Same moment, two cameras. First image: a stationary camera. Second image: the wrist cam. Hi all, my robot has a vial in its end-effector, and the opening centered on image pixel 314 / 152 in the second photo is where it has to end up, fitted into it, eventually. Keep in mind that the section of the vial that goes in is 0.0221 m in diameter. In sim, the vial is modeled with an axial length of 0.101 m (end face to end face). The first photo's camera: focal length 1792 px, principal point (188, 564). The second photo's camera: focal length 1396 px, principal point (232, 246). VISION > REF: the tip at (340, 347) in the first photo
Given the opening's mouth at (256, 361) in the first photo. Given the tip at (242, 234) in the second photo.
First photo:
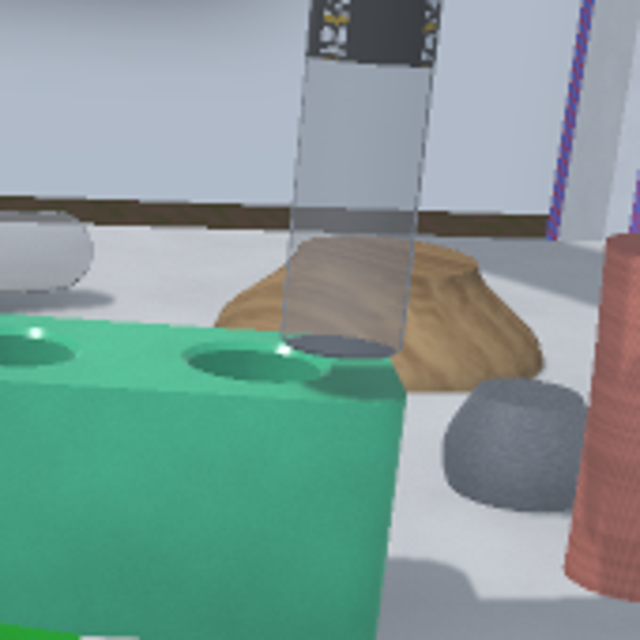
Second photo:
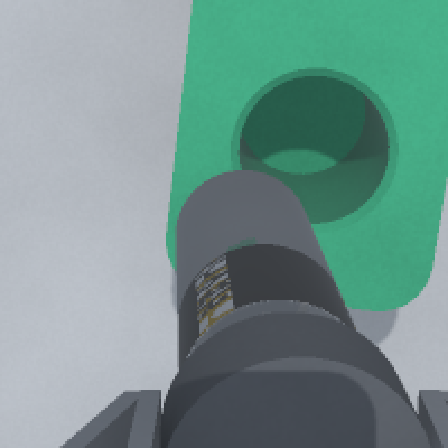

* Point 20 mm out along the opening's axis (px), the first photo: (266, 255)
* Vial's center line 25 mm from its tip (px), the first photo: (355, 207)
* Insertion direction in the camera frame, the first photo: [-0.08, 0.92, 0.37]
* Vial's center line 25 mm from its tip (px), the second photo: (251, 275)
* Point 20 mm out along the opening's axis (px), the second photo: (321, 175)
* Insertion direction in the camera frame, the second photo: [0.00, -0.25, 0.97]
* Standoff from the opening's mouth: 6.5 mm
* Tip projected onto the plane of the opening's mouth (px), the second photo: (241, 225)
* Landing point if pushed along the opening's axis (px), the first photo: (336, 381)
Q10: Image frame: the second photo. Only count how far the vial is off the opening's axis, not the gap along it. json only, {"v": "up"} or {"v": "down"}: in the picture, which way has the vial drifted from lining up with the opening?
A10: {"v": "down"}
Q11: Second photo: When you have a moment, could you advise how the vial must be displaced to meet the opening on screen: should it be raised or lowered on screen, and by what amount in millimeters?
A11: Raised, 12.6 mm
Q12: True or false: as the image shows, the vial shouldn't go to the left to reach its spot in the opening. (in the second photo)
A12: True
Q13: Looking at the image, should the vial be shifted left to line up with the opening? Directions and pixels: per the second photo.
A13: No
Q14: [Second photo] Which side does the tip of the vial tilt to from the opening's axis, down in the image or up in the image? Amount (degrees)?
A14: Up, 0.3°
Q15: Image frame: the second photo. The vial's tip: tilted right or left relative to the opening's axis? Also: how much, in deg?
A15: Left, 2.7°
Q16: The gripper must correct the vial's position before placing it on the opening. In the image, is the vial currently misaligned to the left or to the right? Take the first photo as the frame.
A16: To the right
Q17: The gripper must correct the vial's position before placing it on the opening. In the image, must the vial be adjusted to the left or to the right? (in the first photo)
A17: To the left
